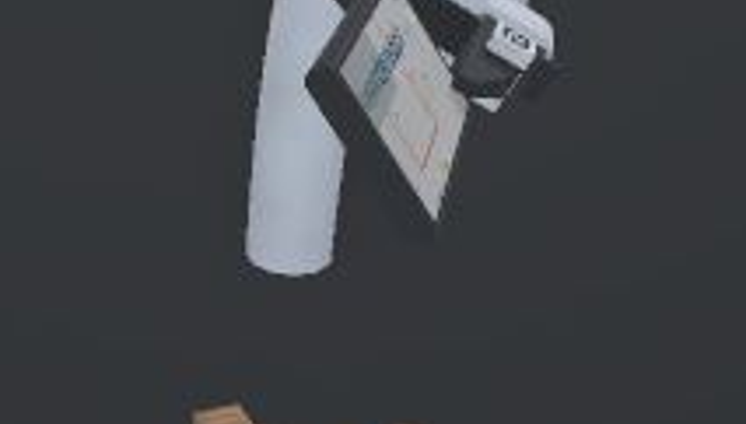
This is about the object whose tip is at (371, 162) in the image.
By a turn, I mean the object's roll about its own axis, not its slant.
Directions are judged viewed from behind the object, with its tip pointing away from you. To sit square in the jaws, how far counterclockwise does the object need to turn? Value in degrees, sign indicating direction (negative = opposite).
-28.2
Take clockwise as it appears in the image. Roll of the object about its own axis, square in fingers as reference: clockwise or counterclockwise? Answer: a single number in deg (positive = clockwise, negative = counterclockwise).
28.2
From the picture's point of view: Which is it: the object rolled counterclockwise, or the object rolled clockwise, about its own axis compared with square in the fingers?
Clockwise
